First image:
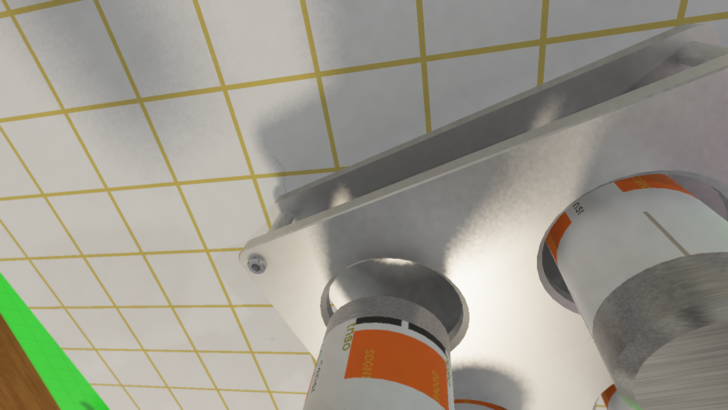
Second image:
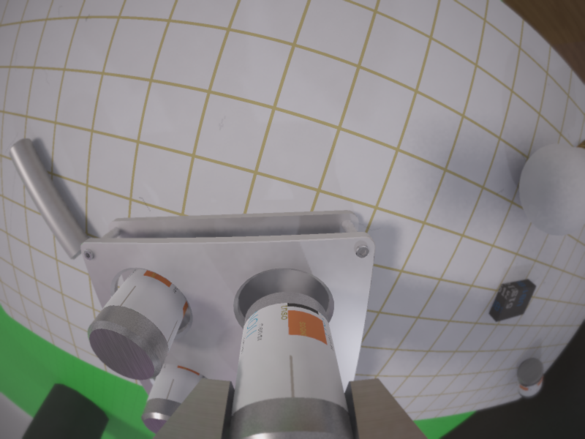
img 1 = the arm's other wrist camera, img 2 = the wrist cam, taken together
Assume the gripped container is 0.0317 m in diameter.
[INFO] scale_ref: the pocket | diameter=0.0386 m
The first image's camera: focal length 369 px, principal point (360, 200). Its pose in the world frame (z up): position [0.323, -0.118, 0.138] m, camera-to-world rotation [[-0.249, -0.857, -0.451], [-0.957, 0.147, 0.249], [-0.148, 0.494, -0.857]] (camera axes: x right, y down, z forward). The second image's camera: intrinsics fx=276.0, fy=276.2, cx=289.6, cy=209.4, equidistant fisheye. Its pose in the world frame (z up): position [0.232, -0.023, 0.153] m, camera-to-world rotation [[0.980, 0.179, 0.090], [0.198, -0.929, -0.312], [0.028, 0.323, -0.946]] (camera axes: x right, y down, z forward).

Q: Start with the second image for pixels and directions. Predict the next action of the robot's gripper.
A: It's lined up and straight, so slide it straight in.
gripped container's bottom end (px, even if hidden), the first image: (387, 335)
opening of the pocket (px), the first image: (392, 316)
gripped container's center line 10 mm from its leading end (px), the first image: (383, 369)
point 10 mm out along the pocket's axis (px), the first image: (389, 346)
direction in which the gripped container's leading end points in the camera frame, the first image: [0.15, -0.49, 0.86]
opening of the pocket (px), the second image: (283, 310)
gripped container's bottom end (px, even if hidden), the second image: (286, 321)
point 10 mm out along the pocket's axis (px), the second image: (284, 327)
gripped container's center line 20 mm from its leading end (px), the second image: (287, 359)
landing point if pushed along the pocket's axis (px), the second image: (285, 309)
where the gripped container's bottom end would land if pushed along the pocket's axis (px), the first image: (389, 314)

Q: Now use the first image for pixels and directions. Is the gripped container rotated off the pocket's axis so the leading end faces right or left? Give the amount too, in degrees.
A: 0 degrees
